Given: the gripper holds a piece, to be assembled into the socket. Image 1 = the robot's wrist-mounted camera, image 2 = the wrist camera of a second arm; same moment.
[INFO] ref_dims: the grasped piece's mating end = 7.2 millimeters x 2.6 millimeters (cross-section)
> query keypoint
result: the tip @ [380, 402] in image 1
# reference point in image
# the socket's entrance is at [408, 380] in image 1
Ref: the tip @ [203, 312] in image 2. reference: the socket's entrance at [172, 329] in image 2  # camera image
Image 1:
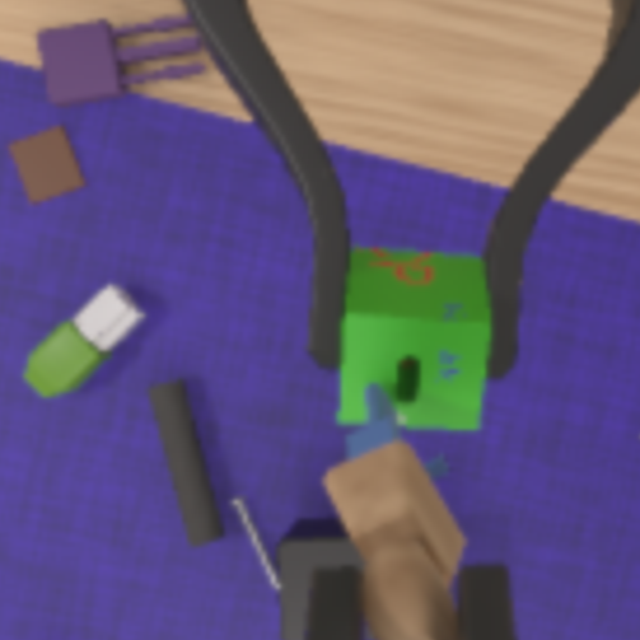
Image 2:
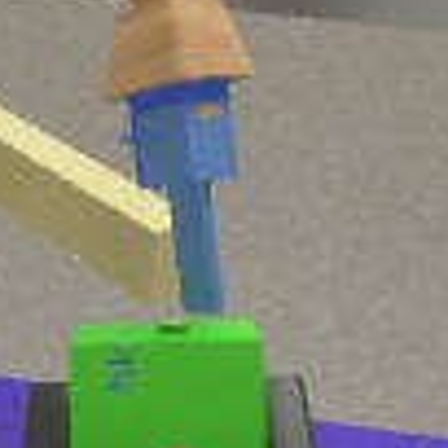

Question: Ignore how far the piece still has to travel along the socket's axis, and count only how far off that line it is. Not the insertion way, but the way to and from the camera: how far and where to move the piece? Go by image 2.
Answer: 3.0 mm closer to the camera
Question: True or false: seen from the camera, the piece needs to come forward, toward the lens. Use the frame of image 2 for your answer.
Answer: True
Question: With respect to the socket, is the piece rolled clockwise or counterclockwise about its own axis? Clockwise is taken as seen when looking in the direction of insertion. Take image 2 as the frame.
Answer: counterclockwise
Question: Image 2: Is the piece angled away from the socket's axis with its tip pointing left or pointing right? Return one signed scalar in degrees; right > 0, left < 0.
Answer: 6
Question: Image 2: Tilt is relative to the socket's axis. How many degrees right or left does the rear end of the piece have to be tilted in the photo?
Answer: 6° right.
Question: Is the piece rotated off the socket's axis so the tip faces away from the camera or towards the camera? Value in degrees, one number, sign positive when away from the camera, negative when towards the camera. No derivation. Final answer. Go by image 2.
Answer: 0
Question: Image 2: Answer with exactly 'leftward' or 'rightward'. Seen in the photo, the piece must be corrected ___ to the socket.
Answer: leftward
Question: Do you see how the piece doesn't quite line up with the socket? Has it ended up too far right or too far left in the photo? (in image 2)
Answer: It's ended up too far right.
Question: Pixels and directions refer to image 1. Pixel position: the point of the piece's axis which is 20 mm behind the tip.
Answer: [392, 485]
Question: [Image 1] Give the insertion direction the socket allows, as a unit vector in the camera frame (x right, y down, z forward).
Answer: [-0.08, -0.52, 0.85]
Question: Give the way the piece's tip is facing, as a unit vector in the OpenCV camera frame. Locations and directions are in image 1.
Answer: [-0.17, -0.52, 0.84]
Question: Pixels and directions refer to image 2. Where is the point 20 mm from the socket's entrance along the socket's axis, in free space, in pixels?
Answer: [167, 149]
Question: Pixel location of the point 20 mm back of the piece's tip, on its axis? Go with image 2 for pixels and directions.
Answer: [182, 138]
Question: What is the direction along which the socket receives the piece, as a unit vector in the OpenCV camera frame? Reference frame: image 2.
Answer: [0.02, 1.00, 0.03]
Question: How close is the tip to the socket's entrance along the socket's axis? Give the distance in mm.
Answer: 1.5 mm
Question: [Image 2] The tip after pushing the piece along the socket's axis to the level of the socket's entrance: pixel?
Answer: [204, 325]
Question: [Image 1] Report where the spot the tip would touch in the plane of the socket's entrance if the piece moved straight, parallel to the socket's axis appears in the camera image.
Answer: [380, 396]
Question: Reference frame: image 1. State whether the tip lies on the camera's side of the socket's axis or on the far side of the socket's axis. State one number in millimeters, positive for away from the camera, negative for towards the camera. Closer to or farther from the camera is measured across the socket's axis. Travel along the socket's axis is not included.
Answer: 2.7
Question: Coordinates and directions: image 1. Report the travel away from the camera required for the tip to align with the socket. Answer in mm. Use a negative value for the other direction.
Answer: -2.7
